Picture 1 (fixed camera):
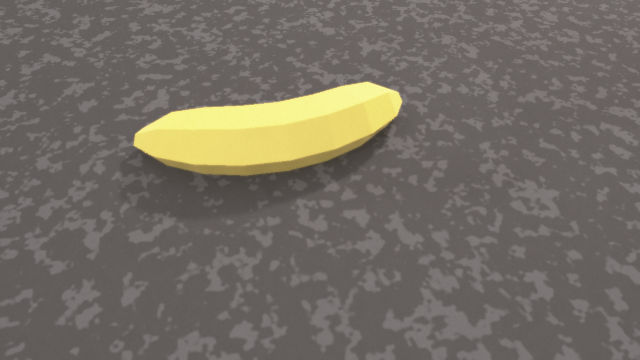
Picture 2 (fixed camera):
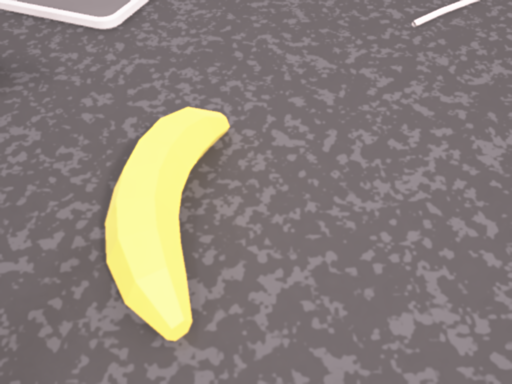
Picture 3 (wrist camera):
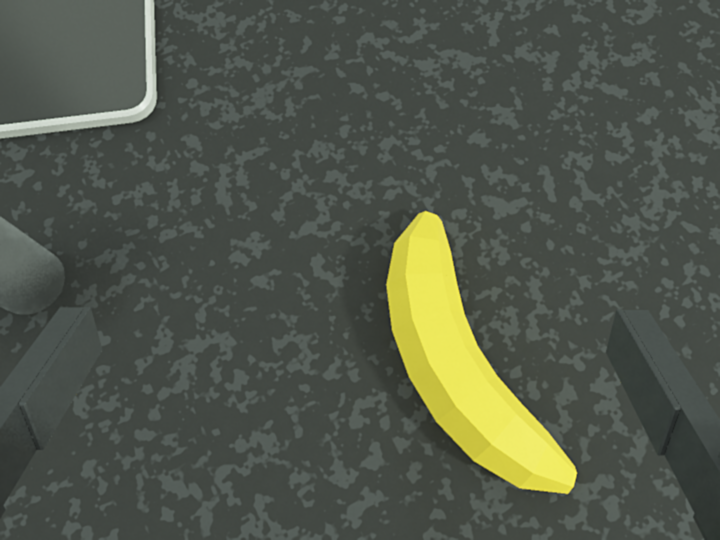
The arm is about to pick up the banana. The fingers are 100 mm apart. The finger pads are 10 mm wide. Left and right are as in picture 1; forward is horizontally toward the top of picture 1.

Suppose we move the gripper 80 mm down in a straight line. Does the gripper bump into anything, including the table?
No.
